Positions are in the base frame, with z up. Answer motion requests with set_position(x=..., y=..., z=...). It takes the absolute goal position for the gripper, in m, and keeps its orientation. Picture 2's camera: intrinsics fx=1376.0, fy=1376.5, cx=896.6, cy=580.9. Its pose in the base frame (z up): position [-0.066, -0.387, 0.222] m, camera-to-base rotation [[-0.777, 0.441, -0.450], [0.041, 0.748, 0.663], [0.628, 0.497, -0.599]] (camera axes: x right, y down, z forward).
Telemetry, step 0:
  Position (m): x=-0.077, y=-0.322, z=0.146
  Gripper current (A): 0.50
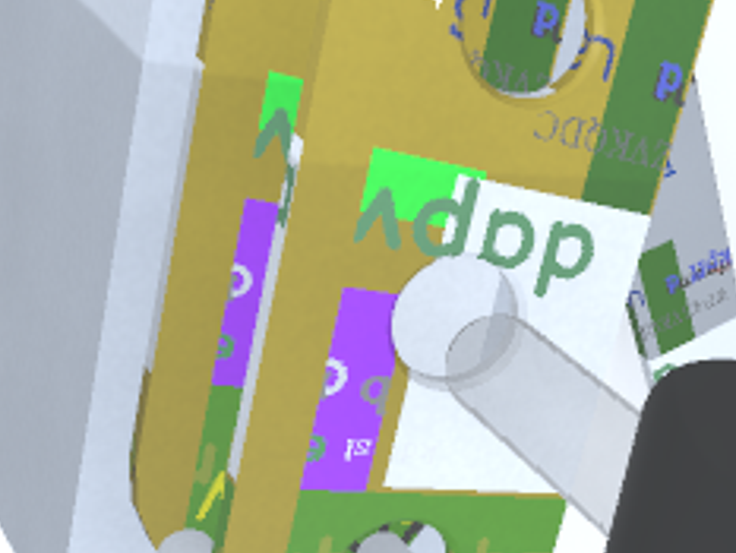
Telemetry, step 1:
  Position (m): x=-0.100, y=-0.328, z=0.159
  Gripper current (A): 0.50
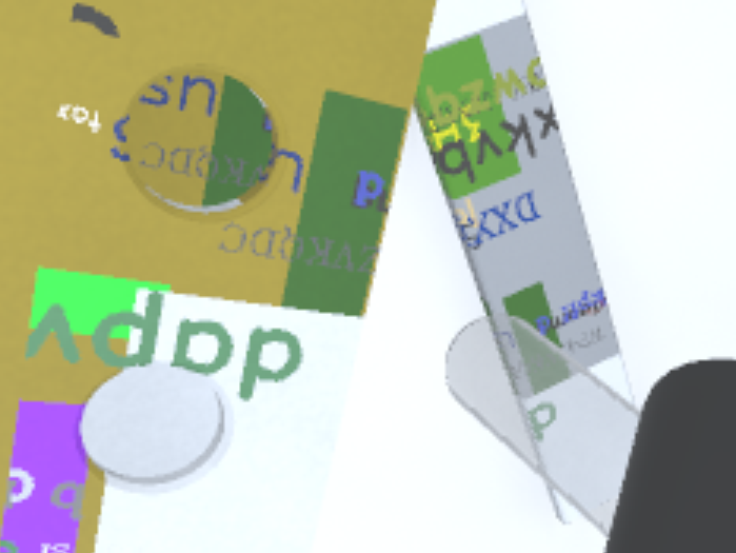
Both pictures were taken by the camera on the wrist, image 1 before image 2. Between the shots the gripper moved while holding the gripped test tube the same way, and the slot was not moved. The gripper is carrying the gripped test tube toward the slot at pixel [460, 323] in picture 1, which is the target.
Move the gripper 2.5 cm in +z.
set_position(x=-0.100, y=-0.328, z=0.184)
